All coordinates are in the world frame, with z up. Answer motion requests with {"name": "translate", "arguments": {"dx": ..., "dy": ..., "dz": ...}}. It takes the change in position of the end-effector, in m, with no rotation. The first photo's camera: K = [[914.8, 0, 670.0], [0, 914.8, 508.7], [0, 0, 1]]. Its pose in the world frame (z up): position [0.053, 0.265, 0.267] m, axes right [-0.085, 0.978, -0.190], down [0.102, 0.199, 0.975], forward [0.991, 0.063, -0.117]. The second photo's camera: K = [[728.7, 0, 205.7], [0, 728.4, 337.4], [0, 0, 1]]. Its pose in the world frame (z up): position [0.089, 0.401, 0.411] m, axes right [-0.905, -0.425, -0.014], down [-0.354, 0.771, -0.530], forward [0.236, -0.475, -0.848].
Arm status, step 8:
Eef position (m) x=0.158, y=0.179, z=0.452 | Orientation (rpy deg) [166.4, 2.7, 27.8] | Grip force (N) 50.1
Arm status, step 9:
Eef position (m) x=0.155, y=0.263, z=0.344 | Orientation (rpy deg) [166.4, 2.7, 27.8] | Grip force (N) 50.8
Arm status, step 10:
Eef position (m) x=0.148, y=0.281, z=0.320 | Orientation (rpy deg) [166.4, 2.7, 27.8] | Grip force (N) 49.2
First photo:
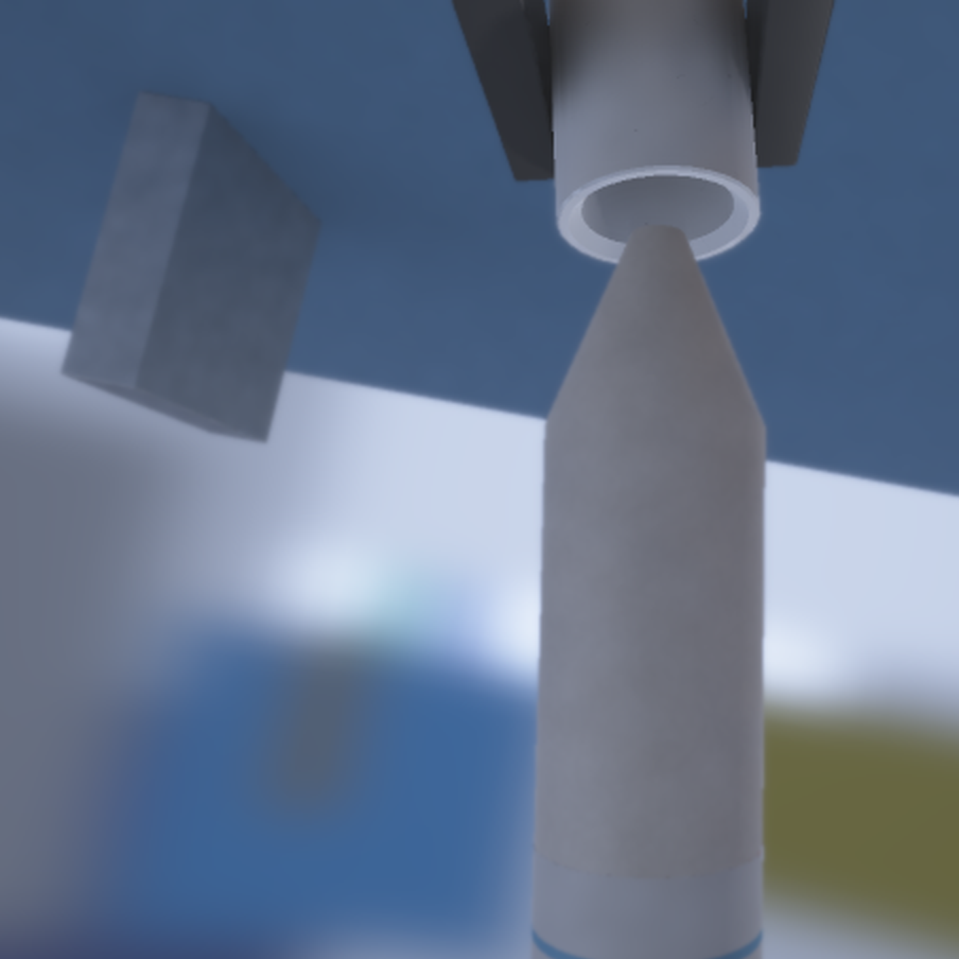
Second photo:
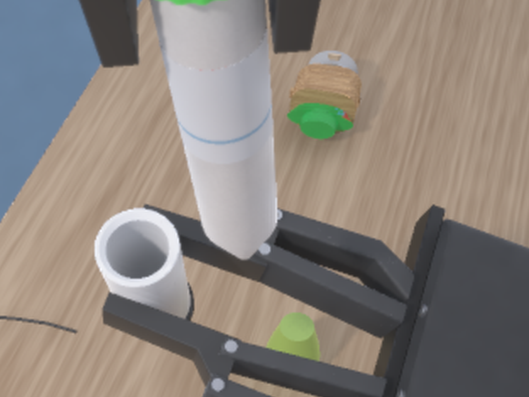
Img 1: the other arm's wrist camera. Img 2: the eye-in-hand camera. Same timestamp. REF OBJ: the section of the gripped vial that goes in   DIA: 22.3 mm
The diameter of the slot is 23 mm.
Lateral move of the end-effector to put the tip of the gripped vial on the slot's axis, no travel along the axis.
{"name": "translate", "arguments": {"dx": 0.040, "dy": 0.005, "dz": 0.002}}
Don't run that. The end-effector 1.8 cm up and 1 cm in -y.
{"name": "translate", "arguments": {"dx": 0.000, "dy": -0.010, "dz": 0.018}}
